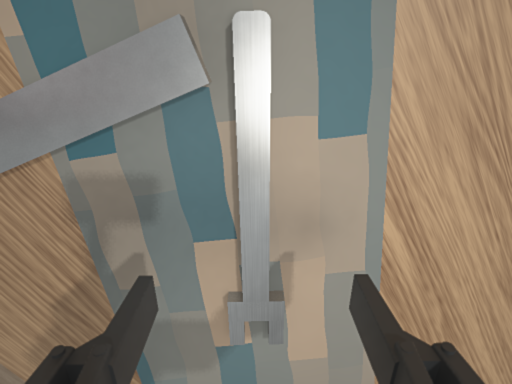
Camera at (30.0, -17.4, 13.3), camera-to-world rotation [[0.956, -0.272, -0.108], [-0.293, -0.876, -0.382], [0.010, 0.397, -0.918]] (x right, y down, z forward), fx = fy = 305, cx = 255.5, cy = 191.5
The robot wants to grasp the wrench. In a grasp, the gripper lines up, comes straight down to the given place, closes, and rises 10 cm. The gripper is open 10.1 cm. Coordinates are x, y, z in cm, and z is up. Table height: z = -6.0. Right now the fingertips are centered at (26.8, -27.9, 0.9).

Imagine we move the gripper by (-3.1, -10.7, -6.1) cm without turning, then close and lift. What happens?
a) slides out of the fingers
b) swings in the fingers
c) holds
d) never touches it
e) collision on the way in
b
